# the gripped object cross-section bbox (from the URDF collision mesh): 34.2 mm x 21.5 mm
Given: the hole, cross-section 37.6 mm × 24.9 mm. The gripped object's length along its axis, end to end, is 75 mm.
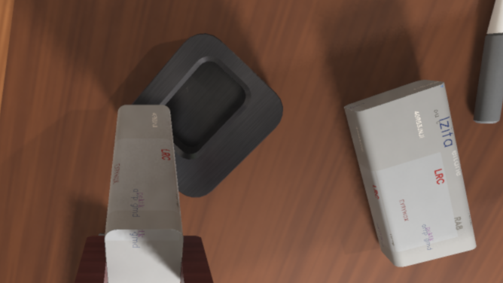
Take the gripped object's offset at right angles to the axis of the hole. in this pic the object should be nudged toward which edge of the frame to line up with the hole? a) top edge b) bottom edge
a
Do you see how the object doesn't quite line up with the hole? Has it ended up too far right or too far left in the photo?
It's ended up too far left.
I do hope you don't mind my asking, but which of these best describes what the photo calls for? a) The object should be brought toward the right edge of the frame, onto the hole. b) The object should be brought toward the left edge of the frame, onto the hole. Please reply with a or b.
a
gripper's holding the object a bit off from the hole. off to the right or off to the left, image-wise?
to the left
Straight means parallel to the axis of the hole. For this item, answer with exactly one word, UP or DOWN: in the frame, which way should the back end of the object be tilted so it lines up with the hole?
UP
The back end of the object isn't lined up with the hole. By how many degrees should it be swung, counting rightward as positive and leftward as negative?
-7°
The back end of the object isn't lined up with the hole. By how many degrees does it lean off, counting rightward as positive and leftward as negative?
+7°
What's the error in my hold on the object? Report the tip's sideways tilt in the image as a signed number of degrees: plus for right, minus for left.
-7°
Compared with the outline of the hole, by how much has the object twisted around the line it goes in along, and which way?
Anticlockwise, 40°.
